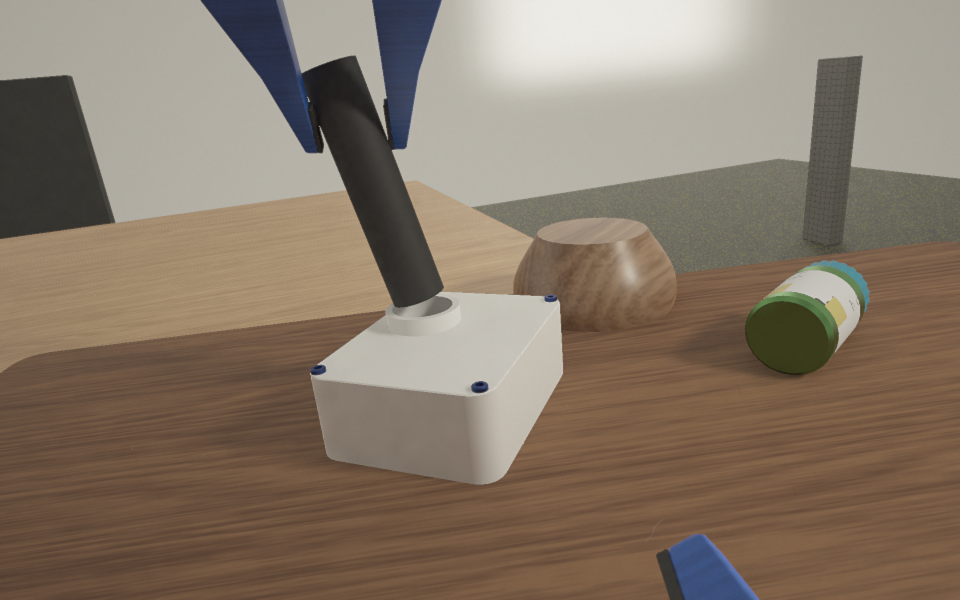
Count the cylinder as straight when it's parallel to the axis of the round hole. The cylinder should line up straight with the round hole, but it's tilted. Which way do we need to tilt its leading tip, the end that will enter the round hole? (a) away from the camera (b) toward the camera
a

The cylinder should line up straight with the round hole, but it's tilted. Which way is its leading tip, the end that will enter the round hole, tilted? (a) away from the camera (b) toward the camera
b

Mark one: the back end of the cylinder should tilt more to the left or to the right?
right

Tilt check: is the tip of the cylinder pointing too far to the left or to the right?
right

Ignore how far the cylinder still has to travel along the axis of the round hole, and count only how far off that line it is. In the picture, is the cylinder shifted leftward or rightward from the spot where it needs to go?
It's shifted leftward.

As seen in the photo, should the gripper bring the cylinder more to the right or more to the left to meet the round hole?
It should bring it more to the right.

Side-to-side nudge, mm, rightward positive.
1.0 mm
